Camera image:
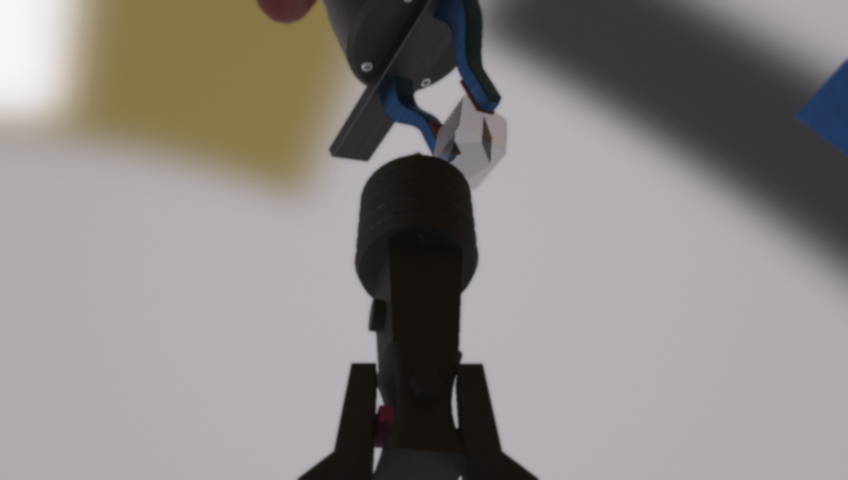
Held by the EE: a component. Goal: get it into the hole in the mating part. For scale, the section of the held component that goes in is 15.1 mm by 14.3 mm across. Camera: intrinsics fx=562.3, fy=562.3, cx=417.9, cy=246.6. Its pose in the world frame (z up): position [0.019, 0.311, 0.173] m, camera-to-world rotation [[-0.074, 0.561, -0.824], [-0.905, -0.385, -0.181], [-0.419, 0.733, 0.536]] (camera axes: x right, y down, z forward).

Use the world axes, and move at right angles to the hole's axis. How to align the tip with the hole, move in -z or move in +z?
-z
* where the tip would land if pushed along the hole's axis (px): (419, 148)
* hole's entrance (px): (468, 159)
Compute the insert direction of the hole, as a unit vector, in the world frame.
[-0.99, 0.00, -0.12]
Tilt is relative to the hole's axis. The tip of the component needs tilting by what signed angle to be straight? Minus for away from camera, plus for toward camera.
-3.6°
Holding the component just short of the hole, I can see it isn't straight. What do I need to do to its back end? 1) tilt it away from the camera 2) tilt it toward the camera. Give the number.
2
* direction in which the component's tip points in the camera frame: [-0.01, -0.71, 0.71]
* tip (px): (415, 166)
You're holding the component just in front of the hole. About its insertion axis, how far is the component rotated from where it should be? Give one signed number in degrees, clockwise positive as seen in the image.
-17.8°
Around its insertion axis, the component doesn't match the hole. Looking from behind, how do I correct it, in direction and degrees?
Clockwise by 17.8°
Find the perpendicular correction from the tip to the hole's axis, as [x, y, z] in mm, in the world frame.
[0.5, -17.0, -4.2]
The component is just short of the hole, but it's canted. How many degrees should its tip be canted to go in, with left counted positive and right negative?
-8.1°
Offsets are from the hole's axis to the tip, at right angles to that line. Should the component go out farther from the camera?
Yes
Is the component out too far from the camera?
No
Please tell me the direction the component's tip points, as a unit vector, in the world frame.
[-0.98, 0.15, -0.13]
